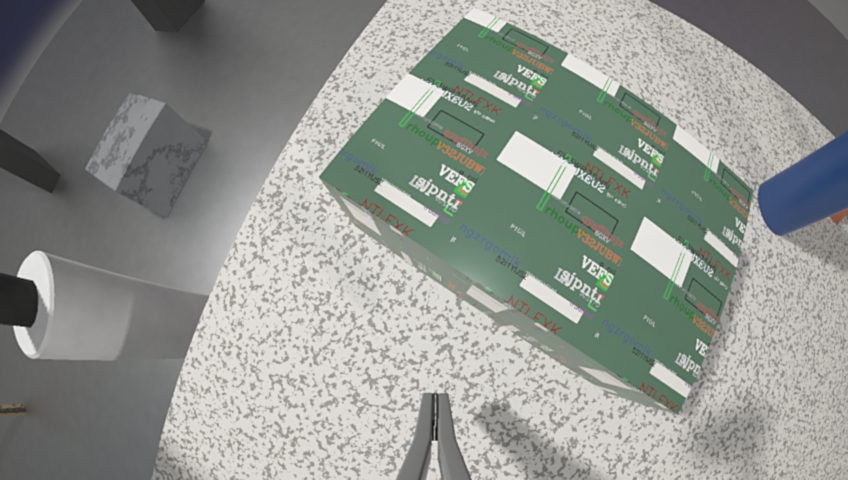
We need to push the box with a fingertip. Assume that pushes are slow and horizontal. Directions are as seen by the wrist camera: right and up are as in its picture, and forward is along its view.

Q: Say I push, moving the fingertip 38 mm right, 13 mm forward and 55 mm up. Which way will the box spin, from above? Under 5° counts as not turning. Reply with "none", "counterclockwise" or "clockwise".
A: none

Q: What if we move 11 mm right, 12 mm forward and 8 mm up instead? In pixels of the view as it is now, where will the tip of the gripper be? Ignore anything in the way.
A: (460, 374)

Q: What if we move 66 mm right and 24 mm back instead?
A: (611, 416)

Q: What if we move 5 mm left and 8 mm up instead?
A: (423, 387)

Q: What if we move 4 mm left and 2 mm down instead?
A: (424, 407)

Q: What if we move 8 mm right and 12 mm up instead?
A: (454, 376)

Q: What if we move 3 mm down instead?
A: (435, 409)

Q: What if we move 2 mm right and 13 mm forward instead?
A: (438, 391)
